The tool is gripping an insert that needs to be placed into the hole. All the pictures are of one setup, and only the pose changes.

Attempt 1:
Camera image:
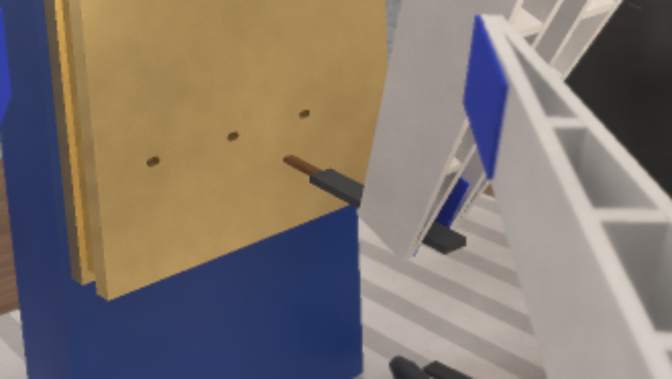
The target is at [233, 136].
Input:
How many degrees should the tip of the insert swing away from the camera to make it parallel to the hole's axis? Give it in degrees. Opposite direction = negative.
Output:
0
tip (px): [288, 158]
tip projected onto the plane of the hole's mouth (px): [233, 140]

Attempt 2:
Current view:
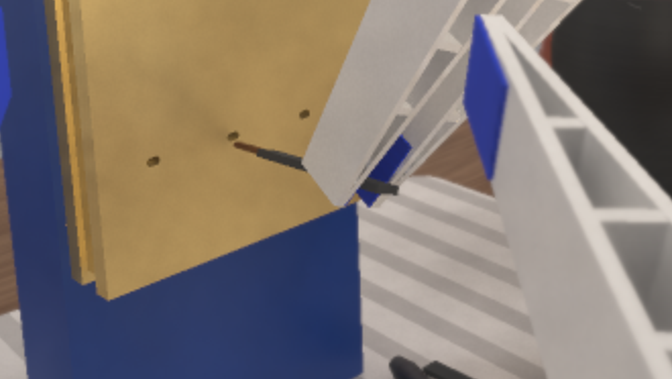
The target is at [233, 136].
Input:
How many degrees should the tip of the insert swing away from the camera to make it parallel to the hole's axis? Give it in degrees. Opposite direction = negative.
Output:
-3
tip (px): [238, 144]
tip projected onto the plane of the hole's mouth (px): [232, 142]

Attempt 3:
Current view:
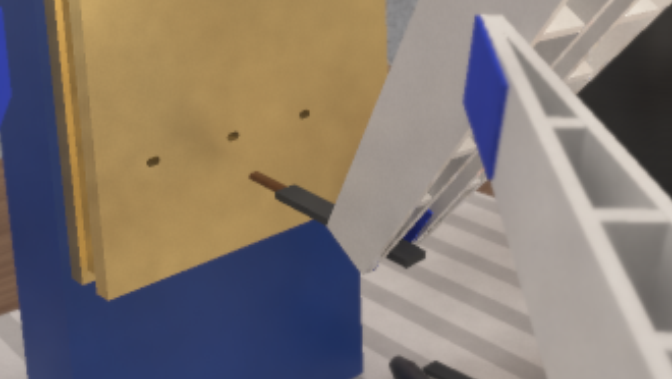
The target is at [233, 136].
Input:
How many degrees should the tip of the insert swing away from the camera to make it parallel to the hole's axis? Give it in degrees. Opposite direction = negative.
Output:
4
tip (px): [253, 175]
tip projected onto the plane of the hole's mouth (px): [236, 168]
